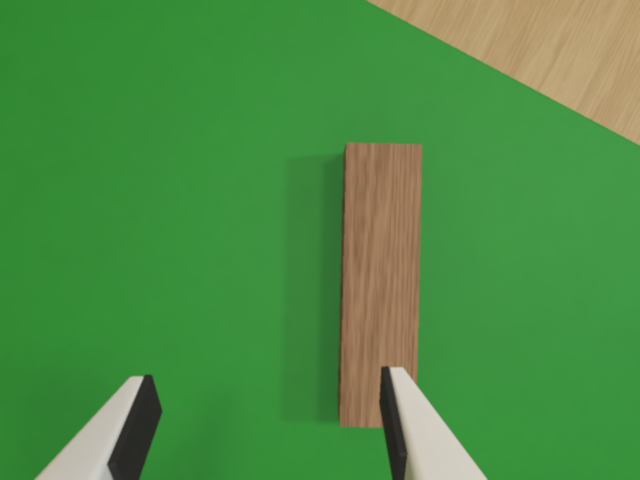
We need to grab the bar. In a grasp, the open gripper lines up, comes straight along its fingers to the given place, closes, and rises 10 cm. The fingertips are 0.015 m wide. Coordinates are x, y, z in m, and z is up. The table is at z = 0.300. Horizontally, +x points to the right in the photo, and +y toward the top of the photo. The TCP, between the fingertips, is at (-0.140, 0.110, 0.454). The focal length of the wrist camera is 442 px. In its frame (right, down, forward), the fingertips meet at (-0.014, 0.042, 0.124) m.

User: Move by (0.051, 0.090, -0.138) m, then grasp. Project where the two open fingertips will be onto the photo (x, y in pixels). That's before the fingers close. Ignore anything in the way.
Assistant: (327, 162) and (431, 159)

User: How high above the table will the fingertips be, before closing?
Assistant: 0.017 m

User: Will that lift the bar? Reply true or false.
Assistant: true

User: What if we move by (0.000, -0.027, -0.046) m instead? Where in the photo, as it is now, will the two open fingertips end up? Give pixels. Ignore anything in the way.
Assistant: (200, 423) and (362, 417)

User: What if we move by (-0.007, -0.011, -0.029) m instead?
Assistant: (168, 396) and (348, 390)

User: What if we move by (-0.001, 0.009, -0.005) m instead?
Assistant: (161, 355) and (375, 348)

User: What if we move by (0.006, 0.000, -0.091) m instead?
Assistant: (238, 329) and (365, 325)

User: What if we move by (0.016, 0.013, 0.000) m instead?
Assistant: (216, 345) and (437, 337)

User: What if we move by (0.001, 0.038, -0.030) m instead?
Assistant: (193, 253) and (371, 248)
